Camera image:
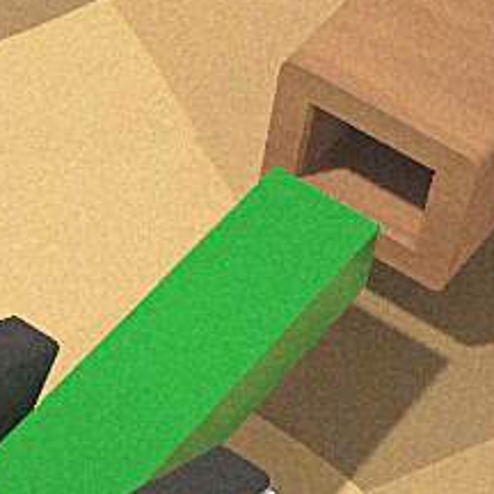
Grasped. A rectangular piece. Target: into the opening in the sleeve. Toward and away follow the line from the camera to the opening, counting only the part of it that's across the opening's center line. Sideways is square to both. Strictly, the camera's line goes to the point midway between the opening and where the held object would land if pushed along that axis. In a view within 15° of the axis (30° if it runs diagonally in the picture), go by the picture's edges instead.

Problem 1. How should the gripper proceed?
It's lined up and straight, so slide it straight in.

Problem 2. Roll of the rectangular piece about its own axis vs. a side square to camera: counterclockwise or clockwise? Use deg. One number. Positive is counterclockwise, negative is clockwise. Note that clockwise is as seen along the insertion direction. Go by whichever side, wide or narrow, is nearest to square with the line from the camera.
20

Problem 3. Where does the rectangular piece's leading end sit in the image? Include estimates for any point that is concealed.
(320, 226)

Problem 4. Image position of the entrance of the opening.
(362, 177)

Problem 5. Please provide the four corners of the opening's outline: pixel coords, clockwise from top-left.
(312, 107), (432, 173), (412, 246), (297, 180)

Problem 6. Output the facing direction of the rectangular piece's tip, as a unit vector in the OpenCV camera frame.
[0.61, -0.57, 0.55]

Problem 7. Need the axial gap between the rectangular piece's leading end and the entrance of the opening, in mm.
8 mm

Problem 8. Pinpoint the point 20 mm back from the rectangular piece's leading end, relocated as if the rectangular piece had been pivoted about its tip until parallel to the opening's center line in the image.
(203, 350)

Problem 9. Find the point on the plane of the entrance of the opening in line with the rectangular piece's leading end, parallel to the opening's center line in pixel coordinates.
(365, 178)
